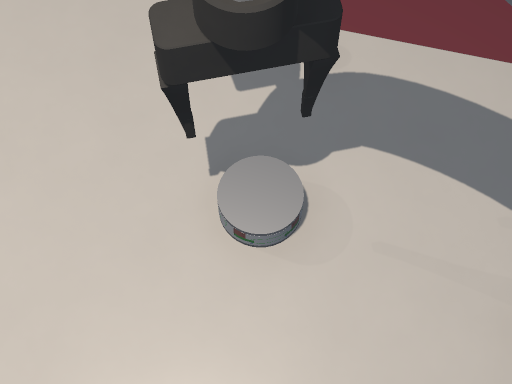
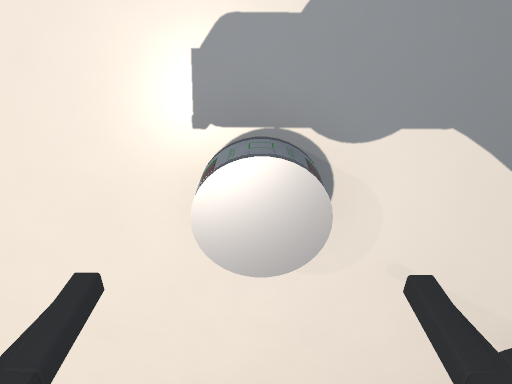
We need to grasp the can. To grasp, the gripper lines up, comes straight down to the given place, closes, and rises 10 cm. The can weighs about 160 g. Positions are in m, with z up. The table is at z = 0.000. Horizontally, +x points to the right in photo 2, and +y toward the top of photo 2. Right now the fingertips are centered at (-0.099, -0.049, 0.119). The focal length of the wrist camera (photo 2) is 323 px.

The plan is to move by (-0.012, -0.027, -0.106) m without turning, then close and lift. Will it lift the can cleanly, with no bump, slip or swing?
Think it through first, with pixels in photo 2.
Open fingertips: (162, 198) and (311, 199)
Their height above the table: 0.013 m
Way in: a finger hits the can at (331, 212).
Answer: No.

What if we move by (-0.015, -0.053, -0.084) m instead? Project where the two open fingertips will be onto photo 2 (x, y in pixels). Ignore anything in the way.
(154, 252) and (308, 253)

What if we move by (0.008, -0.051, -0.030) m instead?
(169, 318) and (372, 319)

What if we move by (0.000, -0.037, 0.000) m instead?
(124, 357) and (383, 358)

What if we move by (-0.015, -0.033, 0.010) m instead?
(68, 377) and (353, 379)
